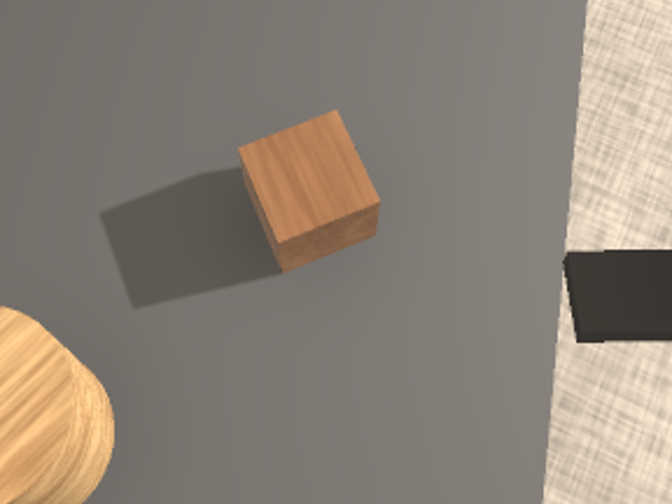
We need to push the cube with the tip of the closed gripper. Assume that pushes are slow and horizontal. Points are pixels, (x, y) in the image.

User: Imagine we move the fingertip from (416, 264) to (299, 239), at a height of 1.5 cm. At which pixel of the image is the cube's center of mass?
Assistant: (309, 193)

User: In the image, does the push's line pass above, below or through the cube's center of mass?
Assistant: Below it

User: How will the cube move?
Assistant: It slides, and turns clockwise by about 20° (seen from above).
